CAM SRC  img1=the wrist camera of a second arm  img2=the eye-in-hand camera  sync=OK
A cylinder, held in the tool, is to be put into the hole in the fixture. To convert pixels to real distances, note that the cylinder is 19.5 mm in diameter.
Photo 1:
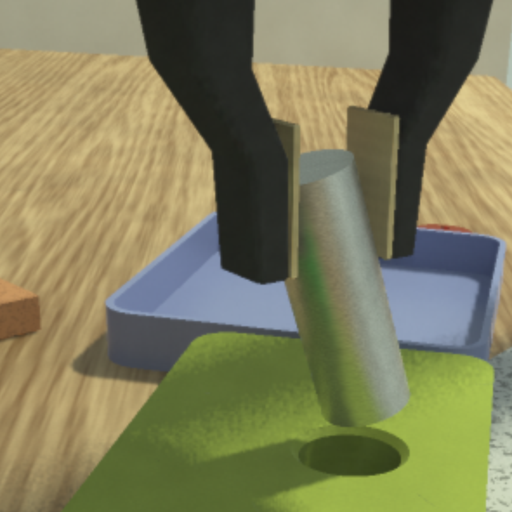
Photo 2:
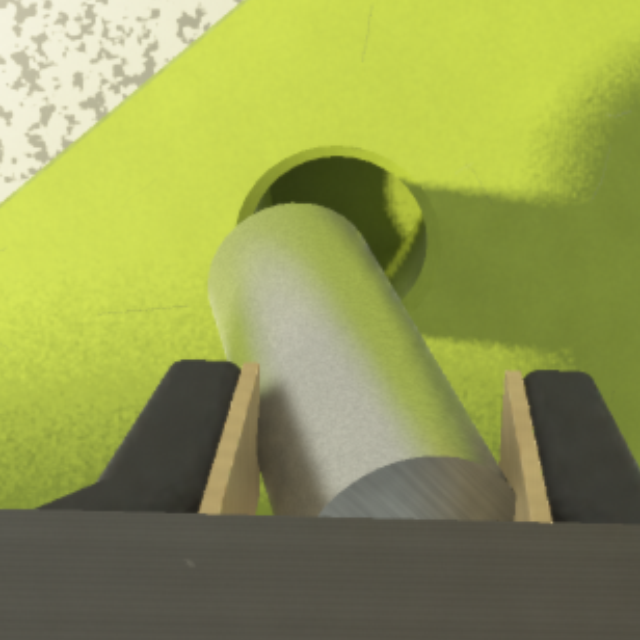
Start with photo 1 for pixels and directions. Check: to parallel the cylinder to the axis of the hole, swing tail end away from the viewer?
yes

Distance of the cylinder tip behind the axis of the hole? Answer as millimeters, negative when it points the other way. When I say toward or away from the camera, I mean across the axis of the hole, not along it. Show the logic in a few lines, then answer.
Photo 1: tip at [365, 402], hole at [350, 449]
Photo 2: tip at [291, 279], hole at [337, 246]
Let g be the gap along the axis, d the offset away from photo 1's camera, and s the offset to the right in photo 1
s ≈ 2.8 mm
In photo 1 it looks 10.2 mm out along the axis: 0.9 g + 0.43 d = 10.2
In photo 2 it looks 4.8 mm out along the axis: 0.32 g + 0.78 d - 0.54 s = 4.8
Solving: g = 9.3 mm, d = 4.3 mm
So: 4.3
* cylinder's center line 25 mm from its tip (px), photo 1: [338, 298]
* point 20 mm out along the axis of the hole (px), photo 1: [354, 362]
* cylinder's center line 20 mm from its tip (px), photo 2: [327, 362]
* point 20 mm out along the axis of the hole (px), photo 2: [328, 303]
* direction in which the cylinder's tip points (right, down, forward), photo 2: [-0.29, -0.37, 0.88]
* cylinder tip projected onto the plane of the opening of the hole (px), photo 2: [297, 254]
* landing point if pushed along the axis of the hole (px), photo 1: [363, 441]
